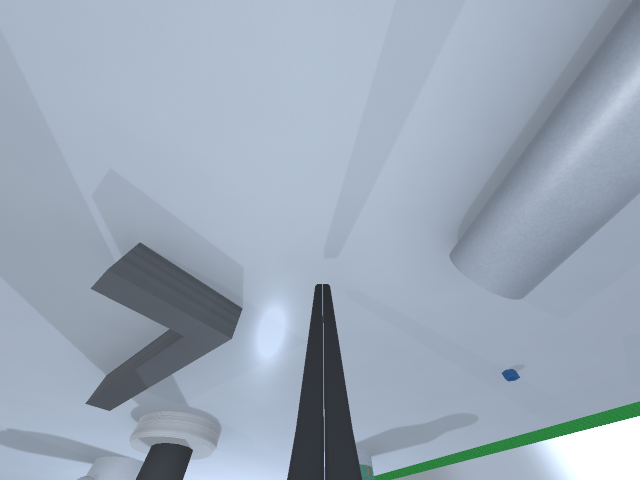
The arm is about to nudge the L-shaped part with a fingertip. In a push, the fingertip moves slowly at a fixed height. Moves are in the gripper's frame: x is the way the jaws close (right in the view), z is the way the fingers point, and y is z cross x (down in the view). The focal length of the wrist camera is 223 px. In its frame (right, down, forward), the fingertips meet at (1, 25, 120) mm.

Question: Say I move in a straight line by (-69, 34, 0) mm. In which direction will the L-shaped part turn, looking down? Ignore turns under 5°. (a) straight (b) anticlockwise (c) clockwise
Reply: a

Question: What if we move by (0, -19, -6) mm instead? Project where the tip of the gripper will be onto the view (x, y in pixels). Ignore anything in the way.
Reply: (322, 267)

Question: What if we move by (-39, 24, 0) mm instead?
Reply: (257, 315)
